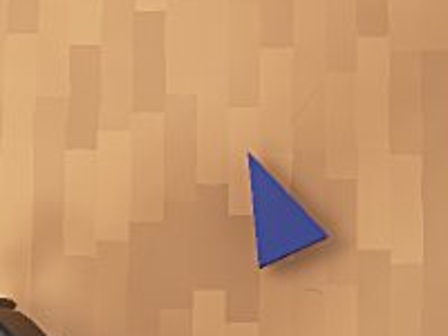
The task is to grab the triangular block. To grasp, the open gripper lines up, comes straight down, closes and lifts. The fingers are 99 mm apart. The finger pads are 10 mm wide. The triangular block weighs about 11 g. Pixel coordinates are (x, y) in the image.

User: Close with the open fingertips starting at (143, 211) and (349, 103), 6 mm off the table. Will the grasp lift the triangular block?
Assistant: Yes
